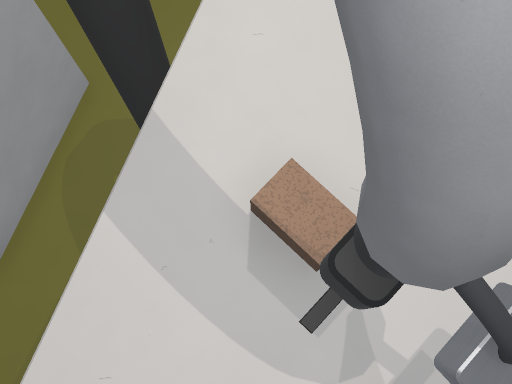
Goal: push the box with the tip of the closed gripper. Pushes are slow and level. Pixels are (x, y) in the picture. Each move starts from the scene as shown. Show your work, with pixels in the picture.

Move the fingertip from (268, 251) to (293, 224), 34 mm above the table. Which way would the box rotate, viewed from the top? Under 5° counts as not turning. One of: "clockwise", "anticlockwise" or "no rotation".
Center of mass: (304, 216)
The line of the push goes through the center of mass.
That leaves almost no lever to turn it.
Answer: no rotation

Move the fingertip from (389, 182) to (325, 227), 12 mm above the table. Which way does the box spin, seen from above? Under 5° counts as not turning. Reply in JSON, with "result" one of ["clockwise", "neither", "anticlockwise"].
Center of mass: (304, 216)
Looking along the push, its line passes 16 mm left of the center of mass.
Pushing on the left turns it clockwise.
Answer: {"result": "clockwise"}

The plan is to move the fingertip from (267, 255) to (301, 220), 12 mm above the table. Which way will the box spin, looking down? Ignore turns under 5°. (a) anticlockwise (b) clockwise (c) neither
Center of mass: (304, 216)
The line of the push goes through the center of mass.
That leaves almost no lever to turn it.
Answer: c

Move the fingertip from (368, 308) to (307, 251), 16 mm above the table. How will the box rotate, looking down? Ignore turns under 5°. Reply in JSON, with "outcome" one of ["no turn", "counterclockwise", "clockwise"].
Center of mass: (304, 216)
Looking along the push, its line passes 18 mm left of the center of mass.
Pushing on the left turns it clockwise.
Answer: {"outcome": "clockwise"}

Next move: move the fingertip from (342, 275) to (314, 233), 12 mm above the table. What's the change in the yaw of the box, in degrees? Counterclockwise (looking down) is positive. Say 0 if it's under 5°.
Center of mass: (304, 216)
The line of the push goes through the center of mass.
That leaves almost no lever to turn it.
Answer: 0

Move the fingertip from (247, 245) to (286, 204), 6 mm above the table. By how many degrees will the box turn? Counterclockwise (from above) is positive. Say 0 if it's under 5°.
Center of mass: (304, 216)
Looking along the push, its line passes 18 mm left of the center of mass.
Pushing on the left turns it clockwise.
Answer: -37

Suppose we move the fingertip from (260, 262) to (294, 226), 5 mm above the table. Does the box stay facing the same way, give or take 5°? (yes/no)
Center of mass: (304, 216)
Looking along the push, its line passes 1 mm left of the center of mass.
That leaves almost no lever to turn it.
Answer: yes

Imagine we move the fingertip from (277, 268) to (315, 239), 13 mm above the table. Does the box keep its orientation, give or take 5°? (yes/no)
Center of mass: (304, 216)
Looking along the push, its line passes 19 mm right of the center of mass.
Pushing on the right turns it counterclockwise.
Answer: no
